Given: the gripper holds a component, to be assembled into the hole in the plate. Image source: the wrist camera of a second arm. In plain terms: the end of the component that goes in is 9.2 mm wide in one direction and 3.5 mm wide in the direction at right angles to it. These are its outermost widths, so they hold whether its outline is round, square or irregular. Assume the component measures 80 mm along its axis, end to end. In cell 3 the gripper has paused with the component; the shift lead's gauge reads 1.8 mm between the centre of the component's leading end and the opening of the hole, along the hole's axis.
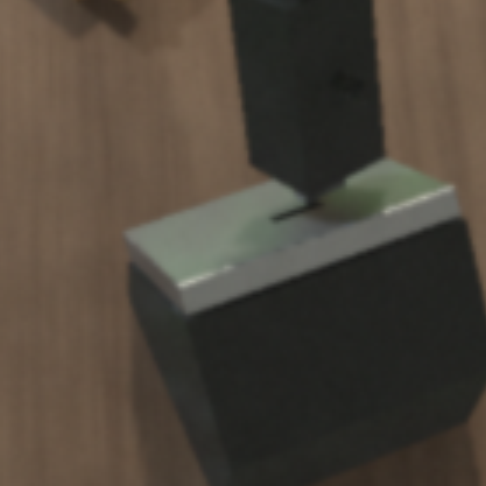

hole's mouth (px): (296, 211)
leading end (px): (320, 191)
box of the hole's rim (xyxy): [268, 200, 325, 222]
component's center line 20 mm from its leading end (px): (310, 94)
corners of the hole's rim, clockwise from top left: (268, 218), (317, 200), (325, 205), (275, 222)
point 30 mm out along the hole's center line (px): (254, 52)
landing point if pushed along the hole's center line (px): (323, 201)
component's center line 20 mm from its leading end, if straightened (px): (293, 86)
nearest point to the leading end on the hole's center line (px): (294, 202)
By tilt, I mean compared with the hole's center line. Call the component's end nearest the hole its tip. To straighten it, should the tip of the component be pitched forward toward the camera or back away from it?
The tip should be pitched forward toward the camera.
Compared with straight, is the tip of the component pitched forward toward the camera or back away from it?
The tip is pitched back away from the camera.
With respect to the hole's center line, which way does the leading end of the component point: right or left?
left
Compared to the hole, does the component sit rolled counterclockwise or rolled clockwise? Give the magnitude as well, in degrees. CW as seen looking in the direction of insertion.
Can't tell exactly from this view: probably between 11 degrees clockwise and 21 degrees counterclockwise. I'd look again from closer, or from another side.
